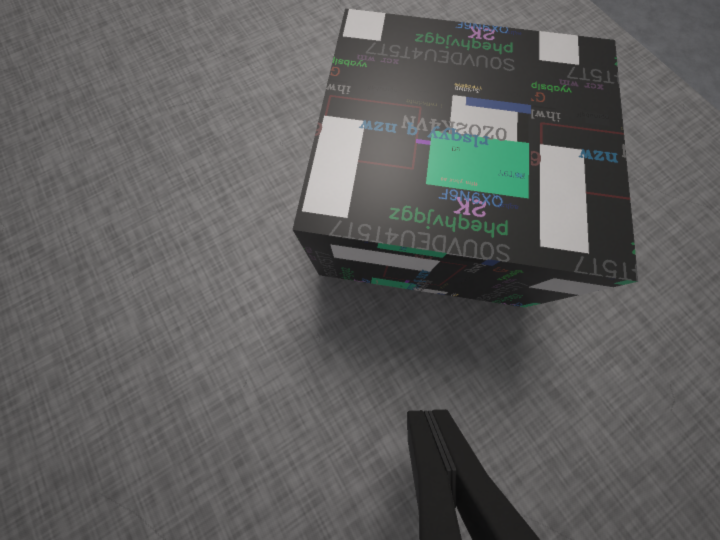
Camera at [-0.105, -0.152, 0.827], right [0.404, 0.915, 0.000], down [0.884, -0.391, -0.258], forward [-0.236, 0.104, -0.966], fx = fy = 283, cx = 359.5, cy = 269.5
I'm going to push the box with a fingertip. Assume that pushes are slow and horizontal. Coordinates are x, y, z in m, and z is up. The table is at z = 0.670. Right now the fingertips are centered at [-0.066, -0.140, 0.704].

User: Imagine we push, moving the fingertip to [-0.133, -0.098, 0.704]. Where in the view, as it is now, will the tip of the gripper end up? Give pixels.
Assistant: [441, 238]

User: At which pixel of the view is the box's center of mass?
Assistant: [445, 174]

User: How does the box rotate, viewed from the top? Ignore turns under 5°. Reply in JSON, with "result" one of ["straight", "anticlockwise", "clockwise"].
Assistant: {"result": "straight"}

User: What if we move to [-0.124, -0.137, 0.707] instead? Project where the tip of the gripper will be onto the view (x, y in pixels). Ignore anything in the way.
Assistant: [375, 289]
